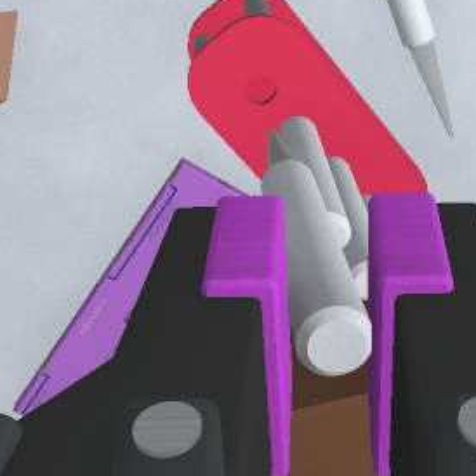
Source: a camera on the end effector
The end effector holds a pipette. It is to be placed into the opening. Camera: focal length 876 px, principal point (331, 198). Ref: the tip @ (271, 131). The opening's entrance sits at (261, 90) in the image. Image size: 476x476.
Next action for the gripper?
Swing the pipette's rear end 4° away from the camera, pivoting on its tip. Move the pipette 2 mm away from the camera. Then push it straight in.

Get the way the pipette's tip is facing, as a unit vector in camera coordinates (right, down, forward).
[-0.15, -0.36, 0.92]

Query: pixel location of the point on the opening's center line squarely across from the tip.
(272, 143)

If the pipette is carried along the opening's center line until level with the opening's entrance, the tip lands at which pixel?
(260, 80)

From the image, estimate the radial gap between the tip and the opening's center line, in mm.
2
